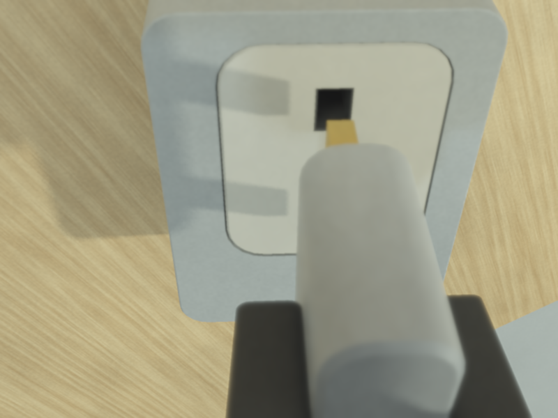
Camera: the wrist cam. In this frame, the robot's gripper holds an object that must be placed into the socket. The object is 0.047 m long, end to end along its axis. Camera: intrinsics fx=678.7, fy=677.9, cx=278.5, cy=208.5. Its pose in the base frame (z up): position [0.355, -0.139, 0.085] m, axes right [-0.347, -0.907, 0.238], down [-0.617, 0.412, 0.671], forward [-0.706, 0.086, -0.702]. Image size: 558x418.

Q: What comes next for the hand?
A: It's lined up and straight, so guide it straight in.

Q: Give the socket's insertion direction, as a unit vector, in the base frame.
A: [-0.07, -0.18, -0.98]

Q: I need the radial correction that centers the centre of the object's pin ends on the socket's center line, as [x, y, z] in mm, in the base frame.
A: [0.0, 0.1, 0.0]

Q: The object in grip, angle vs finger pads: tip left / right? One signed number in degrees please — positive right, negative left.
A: 0.4

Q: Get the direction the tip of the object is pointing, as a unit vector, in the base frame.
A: [-0.07, -0.19, -0.98]

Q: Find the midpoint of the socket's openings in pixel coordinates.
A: (329, 163)

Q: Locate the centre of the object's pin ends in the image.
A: (334, 189)

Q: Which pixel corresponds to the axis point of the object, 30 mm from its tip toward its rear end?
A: (356, 342)

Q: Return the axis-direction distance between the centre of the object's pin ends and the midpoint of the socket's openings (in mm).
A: 6.6 mm

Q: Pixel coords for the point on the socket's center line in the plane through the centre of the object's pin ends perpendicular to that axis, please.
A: (333, 189)

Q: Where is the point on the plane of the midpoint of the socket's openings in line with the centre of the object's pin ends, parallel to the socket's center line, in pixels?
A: (330, 163)
